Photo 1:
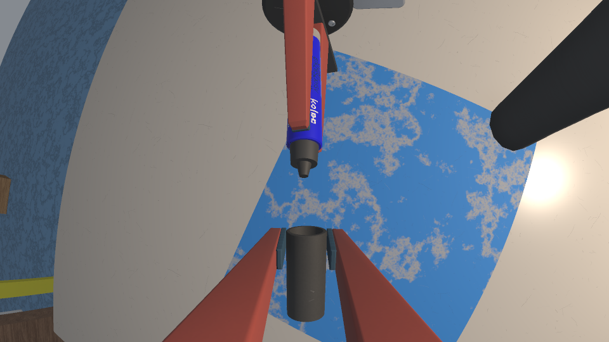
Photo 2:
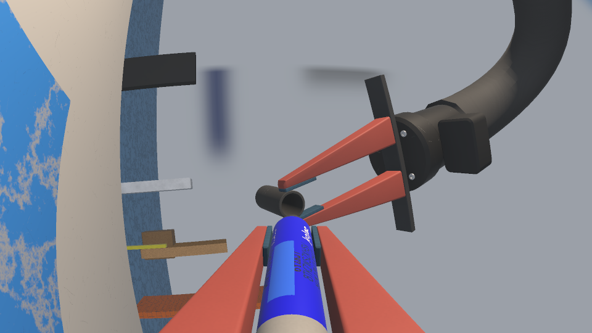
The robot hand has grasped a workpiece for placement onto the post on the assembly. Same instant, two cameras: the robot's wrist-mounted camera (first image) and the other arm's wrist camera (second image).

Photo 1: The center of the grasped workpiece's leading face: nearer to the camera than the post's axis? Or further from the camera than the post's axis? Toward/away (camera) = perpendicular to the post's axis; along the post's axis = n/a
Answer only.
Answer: nearer
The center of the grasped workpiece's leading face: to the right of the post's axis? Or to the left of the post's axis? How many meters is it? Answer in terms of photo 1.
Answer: right, 0.0016 m
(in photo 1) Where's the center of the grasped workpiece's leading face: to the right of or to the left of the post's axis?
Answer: right
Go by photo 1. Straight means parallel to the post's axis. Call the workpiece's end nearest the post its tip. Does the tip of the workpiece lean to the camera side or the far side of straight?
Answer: It leans to the camera side, by 28°.
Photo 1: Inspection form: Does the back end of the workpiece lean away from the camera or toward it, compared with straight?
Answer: The back end leans 28° away from the camera.
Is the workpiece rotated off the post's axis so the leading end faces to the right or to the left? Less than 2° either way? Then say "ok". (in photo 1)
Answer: ok
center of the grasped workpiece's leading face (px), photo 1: [306, 230]
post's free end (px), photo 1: [303, 176]
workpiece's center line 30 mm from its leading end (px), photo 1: [305, 295]
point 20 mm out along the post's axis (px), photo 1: [302, 220]
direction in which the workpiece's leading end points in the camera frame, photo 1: [0.00, -1.00, -0.07]
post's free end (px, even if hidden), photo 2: [291, 222]
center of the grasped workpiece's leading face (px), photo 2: [292, 205]
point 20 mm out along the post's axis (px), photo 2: [291, 210]
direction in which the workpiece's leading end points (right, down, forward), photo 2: [0.45, 0.02, -0.89]
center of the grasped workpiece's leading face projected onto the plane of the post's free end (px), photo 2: [292, 219]
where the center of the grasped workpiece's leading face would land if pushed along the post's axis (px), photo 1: [307, 175]
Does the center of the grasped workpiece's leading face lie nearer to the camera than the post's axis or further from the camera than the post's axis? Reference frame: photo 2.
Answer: nearer
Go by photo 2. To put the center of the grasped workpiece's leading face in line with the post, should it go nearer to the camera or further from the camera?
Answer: further
